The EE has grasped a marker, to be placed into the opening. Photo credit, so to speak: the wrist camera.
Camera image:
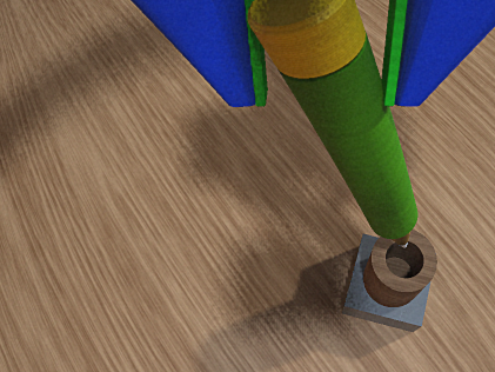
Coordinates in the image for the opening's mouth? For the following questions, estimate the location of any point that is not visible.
(404, 259)
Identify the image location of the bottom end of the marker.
(404, 245)
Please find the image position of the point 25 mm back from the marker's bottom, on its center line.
(395, 222)
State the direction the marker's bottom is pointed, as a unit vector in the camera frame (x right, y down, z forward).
[0.34, 0.26, 0.90]
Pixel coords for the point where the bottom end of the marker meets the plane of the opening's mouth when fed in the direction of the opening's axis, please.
(396, 259)
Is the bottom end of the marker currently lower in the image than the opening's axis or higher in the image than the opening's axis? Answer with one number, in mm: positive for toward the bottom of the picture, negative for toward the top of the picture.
0.0
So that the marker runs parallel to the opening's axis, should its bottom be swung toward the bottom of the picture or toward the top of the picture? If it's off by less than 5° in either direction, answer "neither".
neither
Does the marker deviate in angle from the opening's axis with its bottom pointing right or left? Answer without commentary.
Right
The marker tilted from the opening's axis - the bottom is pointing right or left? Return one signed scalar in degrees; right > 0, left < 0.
19
